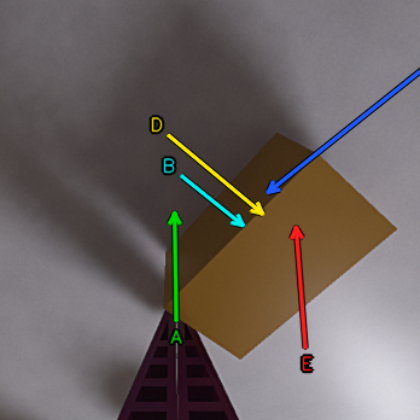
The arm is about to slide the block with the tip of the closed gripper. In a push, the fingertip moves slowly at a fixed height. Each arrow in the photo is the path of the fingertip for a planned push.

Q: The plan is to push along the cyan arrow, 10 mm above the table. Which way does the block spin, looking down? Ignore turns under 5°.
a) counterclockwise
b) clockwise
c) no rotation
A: c

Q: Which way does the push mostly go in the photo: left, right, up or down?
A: right
